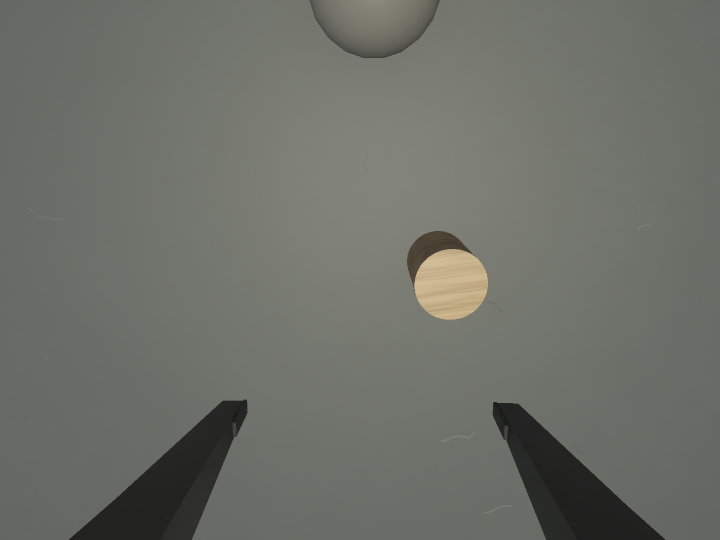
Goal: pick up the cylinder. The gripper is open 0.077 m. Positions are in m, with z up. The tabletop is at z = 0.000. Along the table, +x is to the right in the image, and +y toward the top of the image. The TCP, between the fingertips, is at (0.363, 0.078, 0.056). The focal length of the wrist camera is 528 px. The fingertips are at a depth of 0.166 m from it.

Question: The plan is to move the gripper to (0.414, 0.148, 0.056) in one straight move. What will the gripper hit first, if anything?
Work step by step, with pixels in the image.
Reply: Path of the gripper's tip: (369, 407) to (553, 182)
Height above the table: 0.056 m to 0.056 m
Nothing is in the way.
Answer: Nothing

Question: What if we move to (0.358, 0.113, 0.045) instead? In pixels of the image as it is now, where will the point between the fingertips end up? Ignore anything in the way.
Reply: (354, 292)

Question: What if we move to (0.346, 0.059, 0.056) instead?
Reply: (319, 461)

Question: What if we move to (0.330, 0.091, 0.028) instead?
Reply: (279, 338)

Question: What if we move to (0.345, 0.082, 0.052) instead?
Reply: (313, 389)
